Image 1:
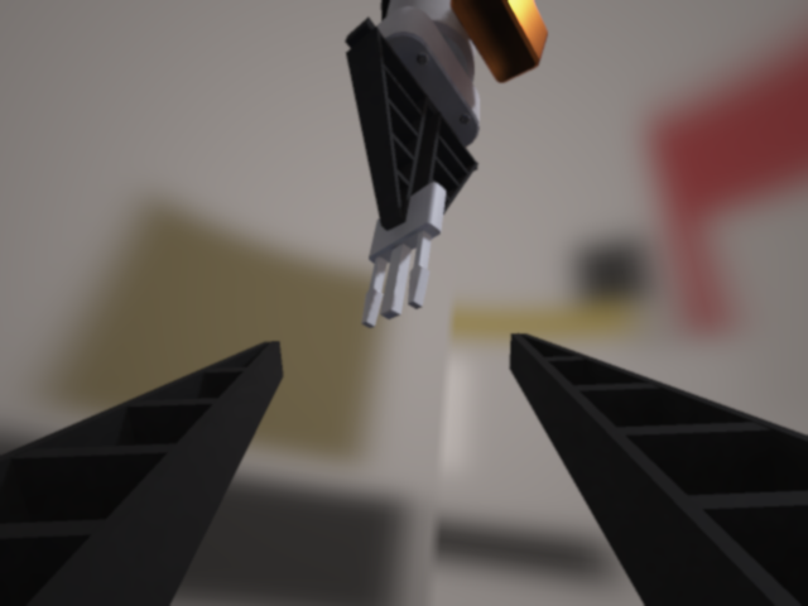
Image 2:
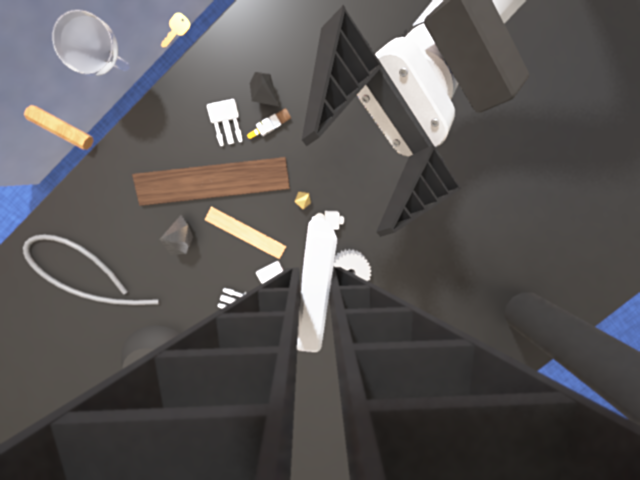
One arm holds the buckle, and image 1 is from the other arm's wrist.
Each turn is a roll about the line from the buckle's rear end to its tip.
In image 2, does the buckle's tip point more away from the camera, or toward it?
away
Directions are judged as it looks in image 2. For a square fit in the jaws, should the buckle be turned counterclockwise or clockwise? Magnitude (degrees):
9° counterclockwise
